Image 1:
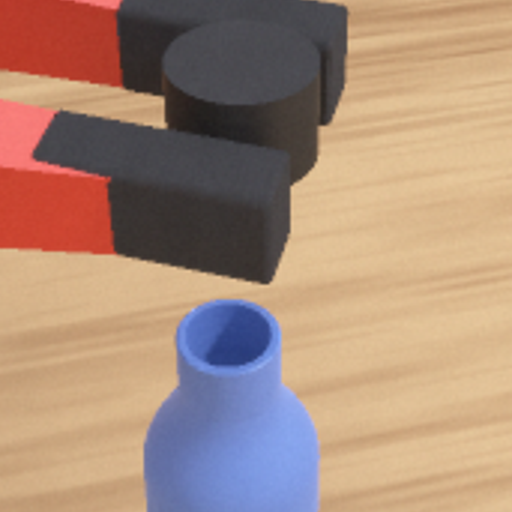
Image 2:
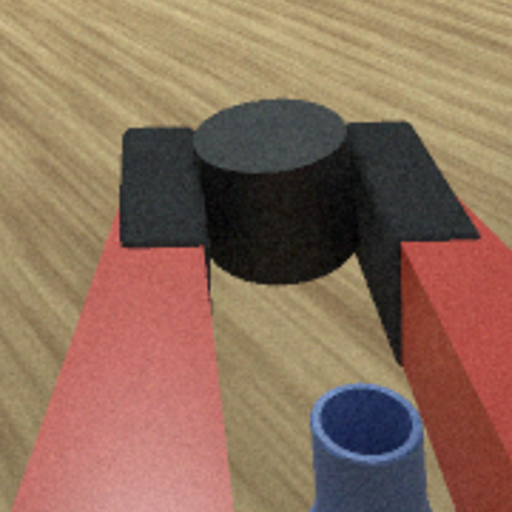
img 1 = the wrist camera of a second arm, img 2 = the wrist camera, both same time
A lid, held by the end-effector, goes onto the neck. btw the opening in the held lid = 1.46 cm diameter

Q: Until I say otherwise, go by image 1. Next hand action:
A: Swing the lid's top 3° toward the camera, pivoting on its lower end. Move the lid 2 mm left and 8 mm toward the camera. Then slide it straight on.
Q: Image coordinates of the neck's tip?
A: [228, 334]
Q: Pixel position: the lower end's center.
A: [242, 152]
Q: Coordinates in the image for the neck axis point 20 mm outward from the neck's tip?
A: [225, 216]
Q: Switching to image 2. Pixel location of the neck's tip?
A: [365, 420]
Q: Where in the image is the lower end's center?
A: [282, 239]
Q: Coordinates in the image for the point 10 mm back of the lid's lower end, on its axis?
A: [272, 158]
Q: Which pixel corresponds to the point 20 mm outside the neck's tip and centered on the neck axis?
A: [353, 257]
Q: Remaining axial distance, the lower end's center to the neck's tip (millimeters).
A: 23 mm
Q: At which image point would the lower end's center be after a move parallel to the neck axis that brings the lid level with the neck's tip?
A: [297, 427]
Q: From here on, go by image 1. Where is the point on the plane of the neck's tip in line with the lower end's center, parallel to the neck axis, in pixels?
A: [245, 289]
